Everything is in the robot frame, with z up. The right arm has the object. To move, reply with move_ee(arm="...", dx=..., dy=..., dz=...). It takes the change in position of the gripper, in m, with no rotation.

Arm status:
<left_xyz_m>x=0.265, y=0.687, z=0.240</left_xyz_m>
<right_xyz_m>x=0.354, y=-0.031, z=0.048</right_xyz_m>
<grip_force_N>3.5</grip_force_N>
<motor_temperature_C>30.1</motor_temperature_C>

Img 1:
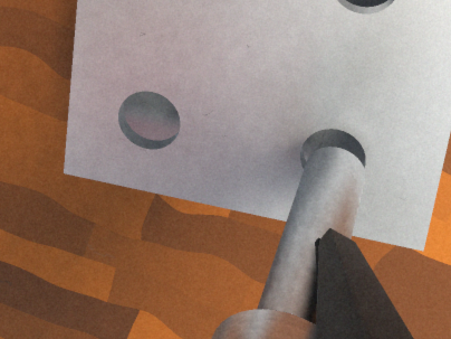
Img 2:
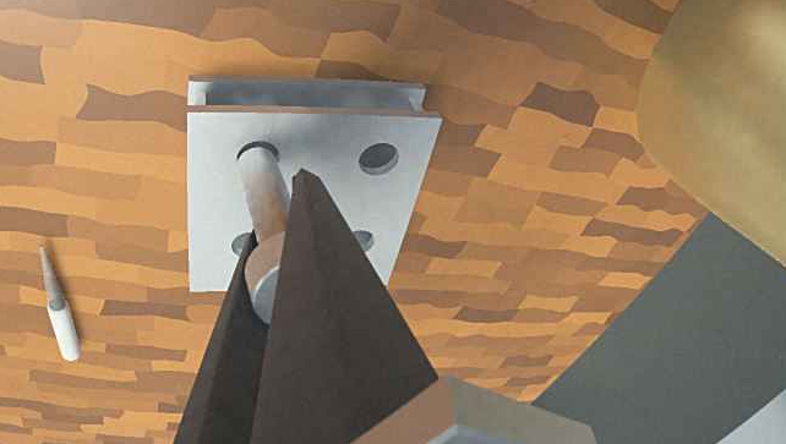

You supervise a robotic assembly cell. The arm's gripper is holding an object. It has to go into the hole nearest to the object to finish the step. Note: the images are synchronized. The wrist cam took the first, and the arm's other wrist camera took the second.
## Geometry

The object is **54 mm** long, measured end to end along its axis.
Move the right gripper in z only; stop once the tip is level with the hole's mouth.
move_ee(arm="right", dx=0.000, dy=0.000, dz=-0.003)
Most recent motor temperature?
30.1 C
